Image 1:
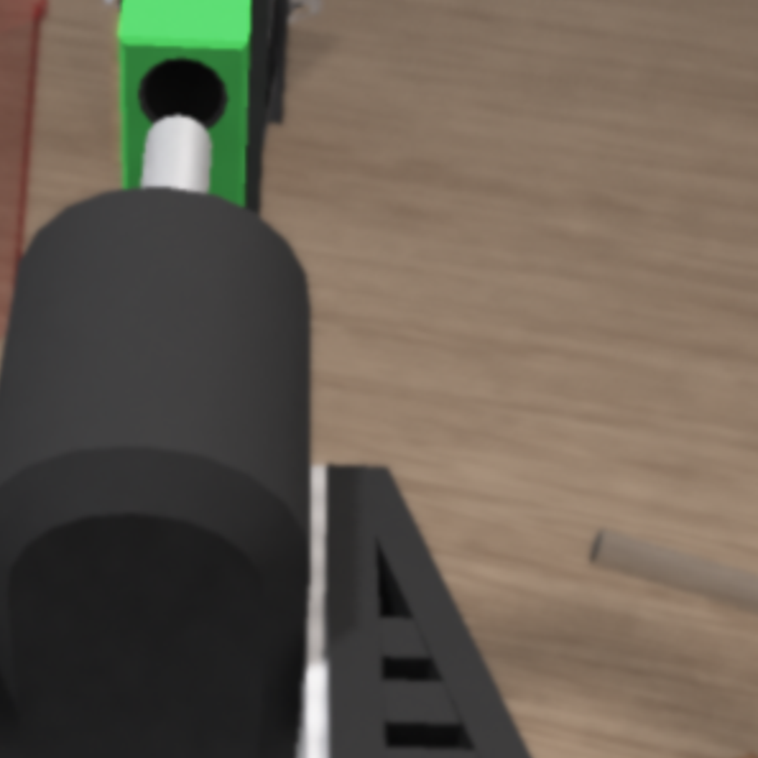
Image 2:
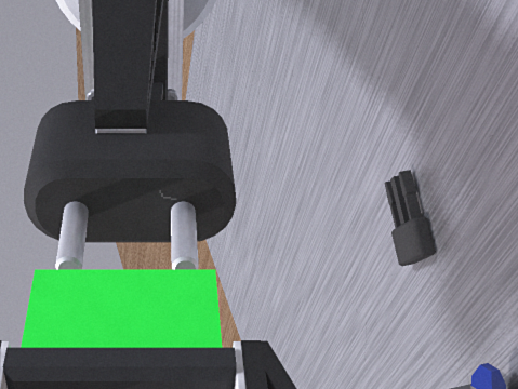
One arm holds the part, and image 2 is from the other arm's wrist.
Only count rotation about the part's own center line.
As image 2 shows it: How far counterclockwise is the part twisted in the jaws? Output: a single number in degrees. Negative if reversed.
0
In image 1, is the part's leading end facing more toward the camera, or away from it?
Away
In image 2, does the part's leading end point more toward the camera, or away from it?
Toward
